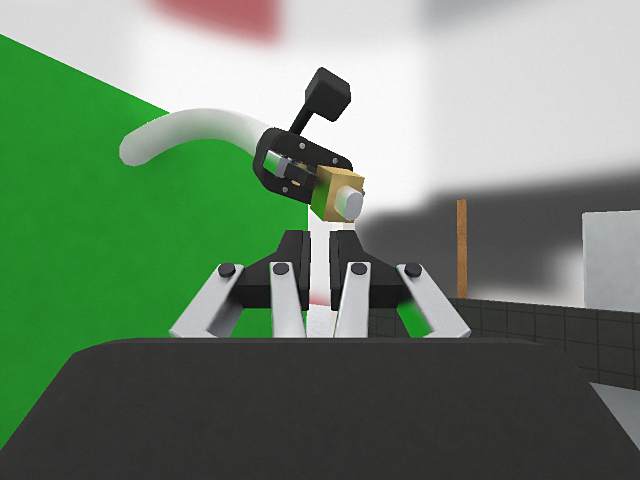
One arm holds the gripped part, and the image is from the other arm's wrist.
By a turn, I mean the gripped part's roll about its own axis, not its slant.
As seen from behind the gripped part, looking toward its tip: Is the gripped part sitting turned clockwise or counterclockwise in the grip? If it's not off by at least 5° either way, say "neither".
clockwise
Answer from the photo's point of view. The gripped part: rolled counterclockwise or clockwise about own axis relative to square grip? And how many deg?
13° counterclockwise
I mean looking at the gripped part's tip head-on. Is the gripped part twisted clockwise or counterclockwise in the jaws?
counterclockwise
